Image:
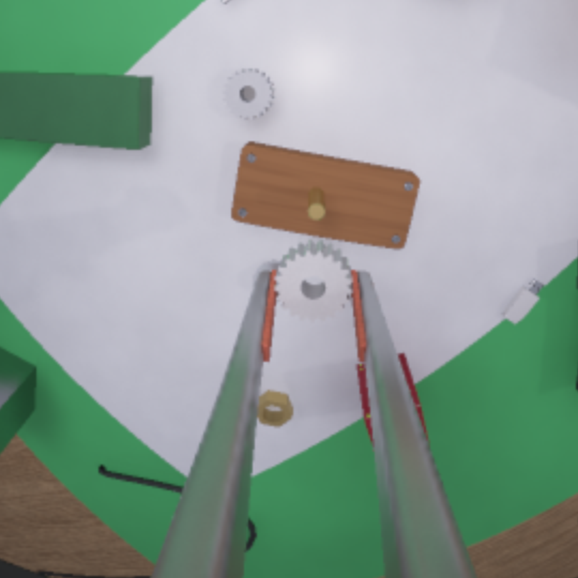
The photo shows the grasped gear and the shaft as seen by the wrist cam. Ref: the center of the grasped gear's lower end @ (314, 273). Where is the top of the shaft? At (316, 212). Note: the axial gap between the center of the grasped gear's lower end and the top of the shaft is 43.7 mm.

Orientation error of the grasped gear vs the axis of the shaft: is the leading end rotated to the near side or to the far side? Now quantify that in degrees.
Far side, 4 degrees
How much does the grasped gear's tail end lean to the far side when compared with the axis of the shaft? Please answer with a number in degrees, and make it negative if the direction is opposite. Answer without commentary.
-4
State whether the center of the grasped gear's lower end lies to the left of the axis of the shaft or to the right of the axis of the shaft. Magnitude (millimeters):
Left, 0.9 mm
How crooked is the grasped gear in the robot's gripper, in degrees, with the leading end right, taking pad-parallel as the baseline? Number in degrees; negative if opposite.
+2
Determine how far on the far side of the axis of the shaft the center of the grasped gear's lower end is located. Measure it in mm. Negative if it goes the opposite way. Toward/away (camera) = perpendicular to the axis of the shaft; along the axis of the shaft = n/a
+7.2
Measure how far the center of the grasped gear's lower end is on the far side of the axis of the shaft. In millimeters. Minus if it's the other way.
+7.2
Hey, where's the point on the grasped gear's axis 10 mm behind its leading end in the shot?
(313, 285)
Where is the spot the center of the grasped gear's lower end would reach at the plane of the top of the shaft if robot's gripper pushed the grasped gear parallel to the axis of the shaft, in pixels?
(314, 229)
